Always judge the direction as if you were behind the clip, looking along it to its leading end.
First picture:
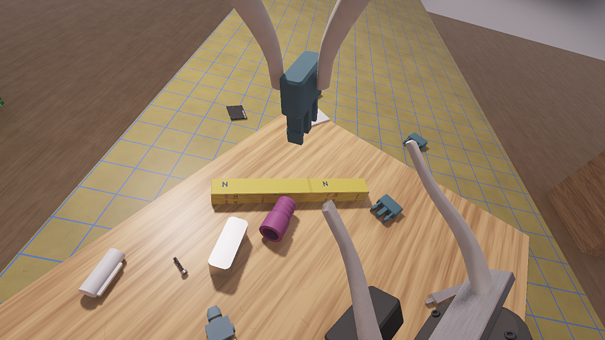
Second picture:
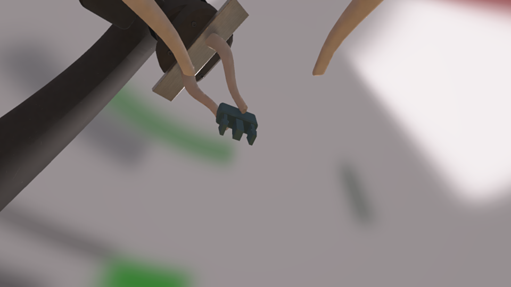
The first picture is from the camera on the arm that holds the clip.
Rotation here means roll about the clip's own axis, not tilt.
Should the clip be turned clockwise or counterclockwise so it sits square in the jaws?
Counterclockwise
